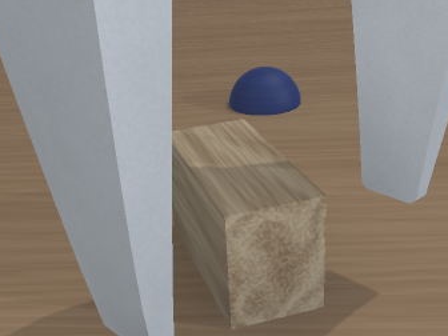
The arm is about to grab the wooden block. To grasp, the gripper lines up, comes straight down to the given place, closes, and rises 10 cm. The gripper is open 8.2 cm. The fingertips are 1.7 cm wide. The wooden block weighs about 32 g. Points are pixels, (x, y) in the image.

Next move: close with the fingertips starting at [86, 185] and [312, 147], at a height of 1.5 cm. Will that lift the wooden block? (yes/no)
no
